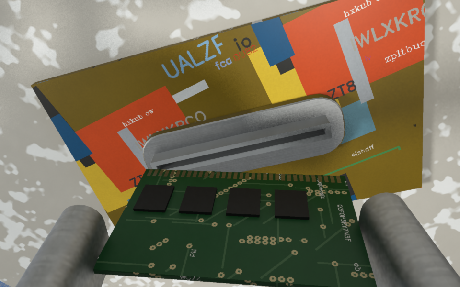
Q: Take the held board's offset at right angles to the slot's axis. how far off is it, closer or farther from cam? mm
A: closer, 3.0 mm
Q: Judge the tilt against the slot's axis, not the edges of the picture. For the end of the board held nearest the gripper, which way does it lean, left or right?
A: left
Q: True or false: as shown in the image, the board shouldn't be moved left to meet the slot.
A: False
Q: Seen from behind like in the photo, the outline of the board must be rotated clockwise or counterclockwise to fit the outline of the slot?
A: counterclockwise
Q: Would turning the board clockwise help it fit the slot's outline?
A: No.
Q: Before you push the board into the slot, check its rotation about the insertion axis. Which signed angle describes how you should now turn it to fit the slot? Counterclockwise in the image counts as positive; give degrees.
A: +13°
